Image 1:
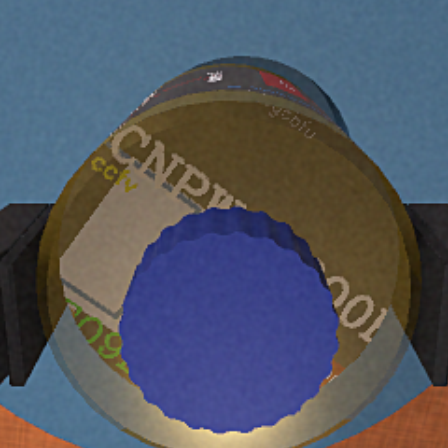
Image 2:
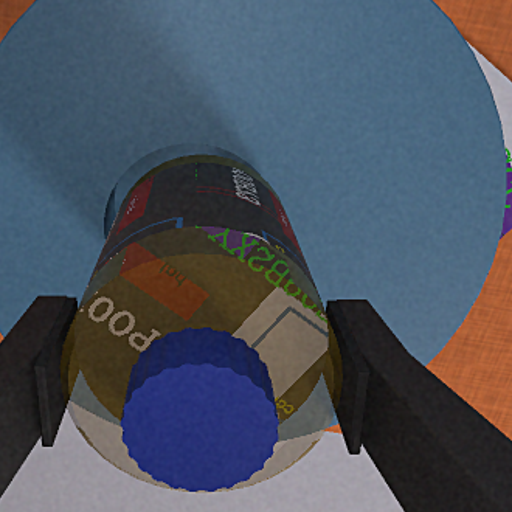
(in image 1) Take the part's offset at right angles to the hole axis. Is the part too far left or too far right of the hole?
left
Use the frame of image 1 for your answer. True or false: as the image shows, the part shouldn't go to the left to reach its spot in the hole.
True
